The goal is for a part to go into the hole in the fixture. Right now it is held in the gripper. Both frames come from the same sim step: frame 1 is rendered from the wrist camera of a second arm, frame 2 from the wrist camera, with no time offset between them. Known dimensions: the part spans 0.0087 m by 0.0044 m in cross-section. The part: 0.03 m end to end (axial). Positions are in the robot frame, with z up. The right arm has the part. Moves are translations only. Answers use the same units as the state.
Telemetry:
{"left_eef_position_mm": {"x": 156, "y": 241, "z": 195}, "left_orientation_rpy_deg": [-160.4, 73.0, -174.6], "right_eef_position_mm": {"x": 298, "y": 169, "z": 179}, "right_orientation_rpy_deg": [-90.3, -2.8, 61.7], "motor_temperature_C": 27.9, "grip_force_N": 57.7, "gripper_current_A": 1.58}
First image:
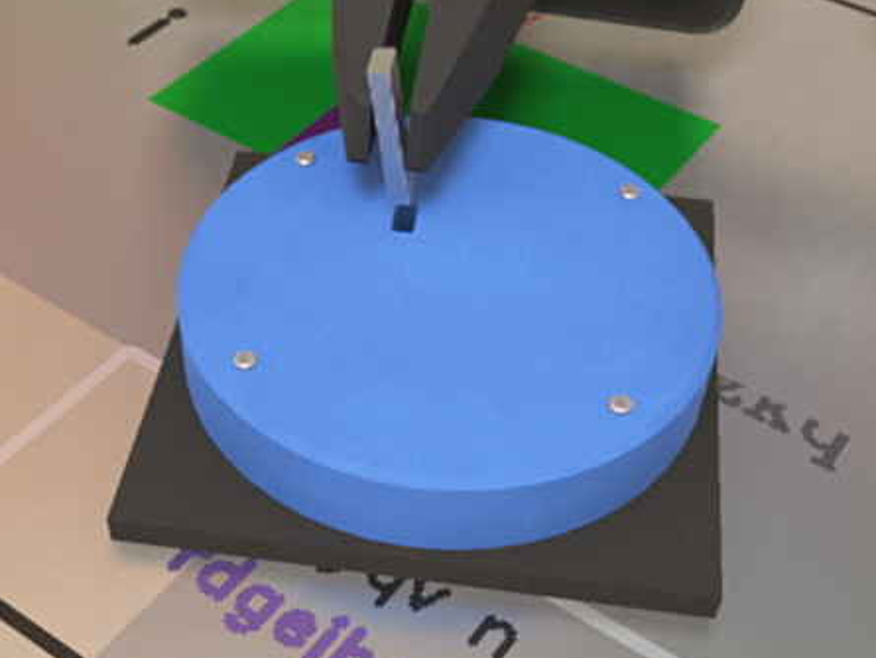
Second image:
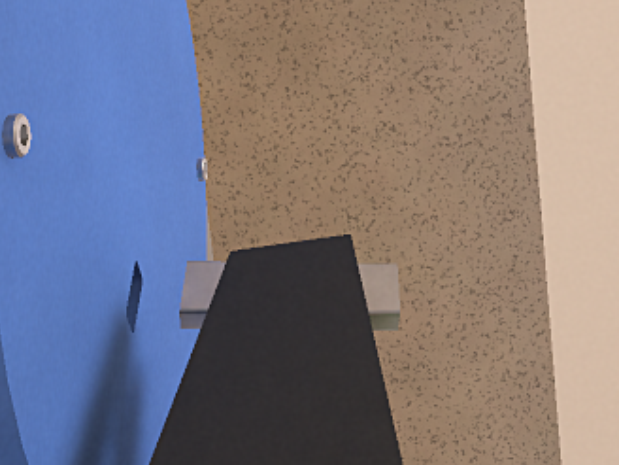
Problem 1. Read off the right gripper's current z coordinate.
179 mm
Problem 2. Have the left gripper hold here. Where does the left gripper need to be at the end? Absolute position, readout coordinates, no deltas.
{"x": 156, "y": 241, "z": 195}
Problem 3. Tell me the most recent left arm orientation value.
[-160.4, 73.0, -174.6]
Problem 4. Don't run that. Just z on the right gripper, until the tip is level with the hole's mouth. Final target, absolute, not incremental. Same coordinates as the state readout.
{"x": 298, "y": 169, "z": 172}
